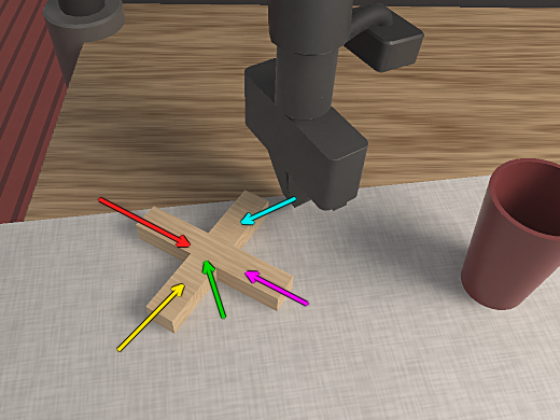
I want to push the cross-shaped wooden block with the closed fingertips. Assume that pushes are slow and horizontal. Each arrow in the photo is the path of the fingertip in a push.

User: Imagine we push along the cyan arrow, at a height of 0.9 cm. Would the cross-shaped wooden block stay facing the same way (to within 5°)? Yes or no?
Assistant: No
